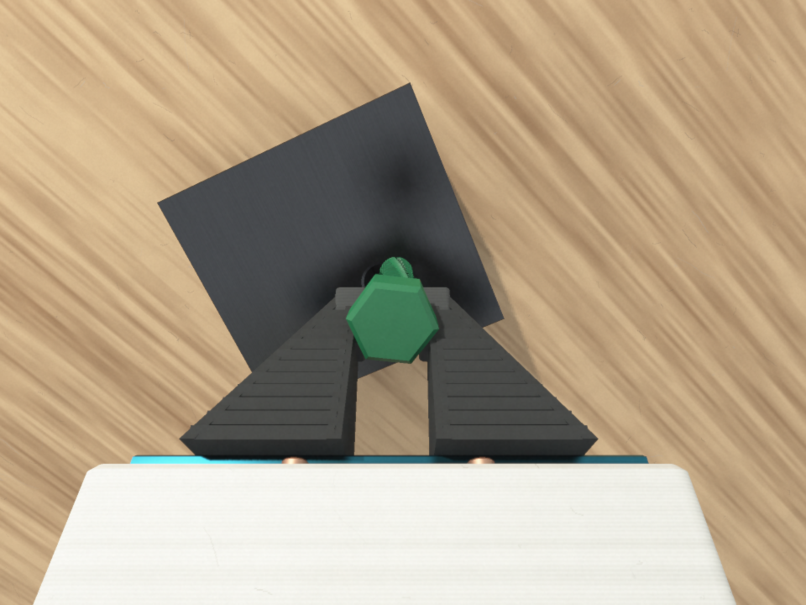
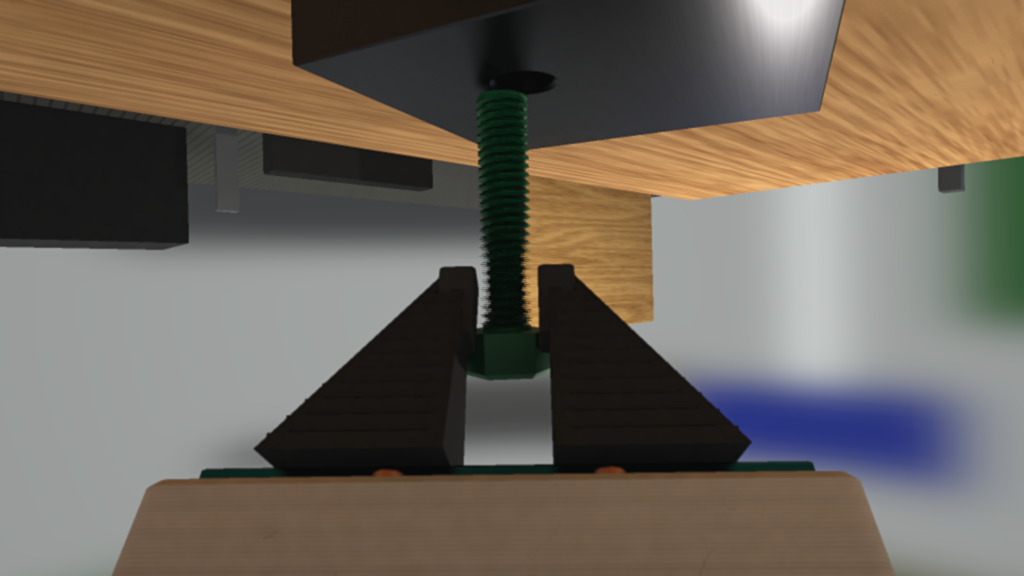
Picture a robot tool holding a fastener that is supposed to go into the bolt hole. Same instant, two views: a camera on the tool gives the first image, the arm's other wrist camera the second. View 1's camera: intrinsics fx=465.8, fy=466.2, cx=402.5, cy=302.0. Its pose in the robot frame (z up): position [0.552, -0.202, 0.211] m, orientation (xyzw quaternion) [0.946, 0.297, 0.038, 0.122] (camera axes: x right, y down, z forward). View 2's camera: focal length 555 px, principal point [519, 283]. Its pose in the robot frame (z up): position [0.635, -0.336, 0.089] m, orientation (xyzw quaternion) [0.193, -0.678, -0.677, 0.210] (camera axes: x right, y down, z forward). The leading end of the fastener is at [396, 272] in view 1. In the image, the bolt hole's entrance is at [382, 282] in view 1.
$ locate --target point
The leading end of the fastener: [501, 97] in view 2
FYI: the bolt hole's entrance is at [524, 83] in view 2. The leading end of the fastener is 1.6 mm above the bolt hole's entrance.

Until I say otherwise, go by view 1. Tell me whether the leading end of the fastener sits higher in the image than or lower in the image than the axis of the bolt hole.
Higher
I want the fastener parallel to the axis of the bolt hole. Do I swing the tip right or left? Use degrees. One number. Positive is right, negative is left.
0
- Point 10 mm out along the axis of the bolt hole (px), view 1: [380, 288]
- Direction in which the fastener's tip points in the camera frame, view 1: [0.00, -0.25, 0.97]
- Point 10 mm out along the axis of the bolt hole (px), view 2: [525, 129]
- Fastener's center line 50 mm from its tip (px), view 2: [506, 318]
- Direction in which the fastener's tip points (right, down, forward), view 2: [-0.02, -1.00, 0.00]
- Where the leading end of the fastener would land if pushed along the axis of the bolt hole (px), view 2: [501, 90]
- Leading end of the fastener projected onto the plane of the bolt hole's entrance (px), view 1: [396, 271]
